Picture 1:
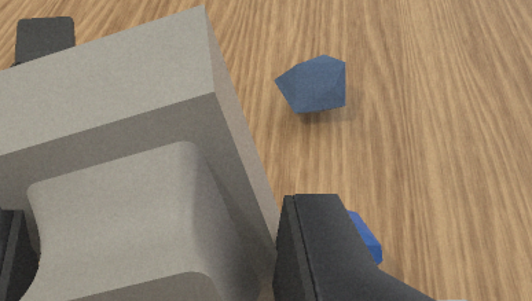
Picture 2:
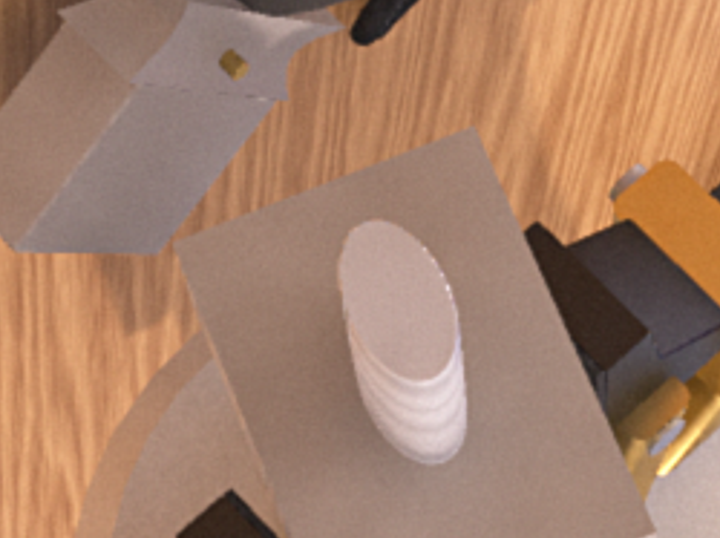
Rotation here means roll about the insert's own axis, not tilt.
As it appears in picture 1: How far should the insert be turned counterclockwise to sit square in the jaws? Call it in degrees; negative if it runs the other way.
-20.4
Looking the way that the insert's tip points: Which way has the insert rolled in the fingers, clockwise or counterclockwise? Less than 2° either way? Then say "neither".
counterclockwise
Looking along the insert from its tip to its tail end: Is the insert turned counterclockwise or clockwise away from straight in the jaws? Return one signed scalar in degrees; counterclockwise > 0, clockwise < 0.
-20.4
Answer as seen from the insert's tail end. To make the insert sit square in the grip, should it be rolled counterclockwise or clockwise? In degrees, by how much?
clockwise, 20.4°
